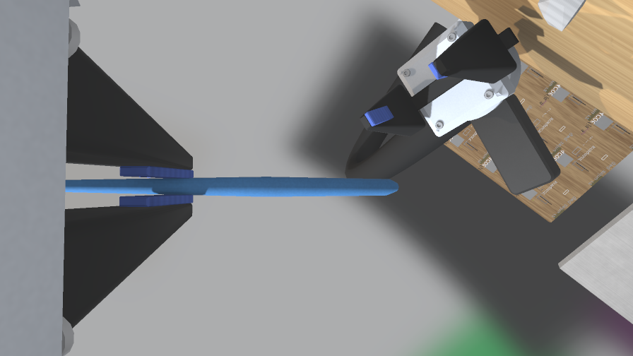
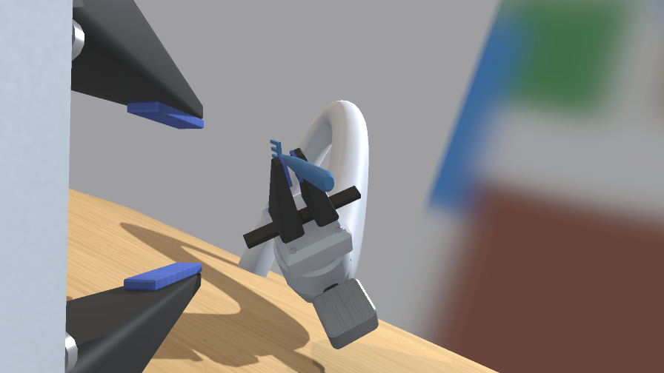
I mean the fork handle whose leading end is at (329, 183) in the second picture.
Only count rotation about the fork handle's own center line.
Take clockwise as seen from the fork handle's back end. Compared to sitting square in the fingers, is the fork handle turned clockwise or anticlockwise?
anticlockwise
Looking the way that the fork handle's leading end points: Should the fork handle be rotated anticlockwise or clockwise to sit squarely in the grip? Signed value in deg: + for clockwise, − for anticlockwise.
15
